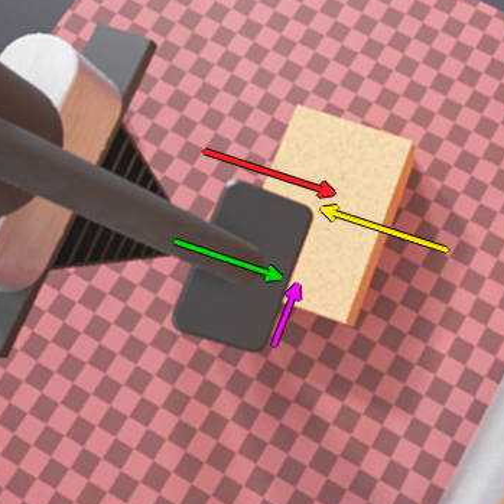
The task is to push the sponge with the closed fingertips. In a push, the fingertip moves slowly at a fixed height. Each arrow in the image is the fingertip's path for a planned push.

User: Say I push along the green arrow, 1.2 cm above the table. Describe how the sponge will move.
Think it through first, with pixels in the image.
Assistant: The push goes from (176, 241) to (279, 276).
In the image, it goes mostly right.
The center of mass is at (325, 215).
The push's line passes below the center of mass.
Pushing right, below the center of mass, turns it counterclockwise.
Answer: It slides, and turns counterclockwise by about 20° (seen from above).
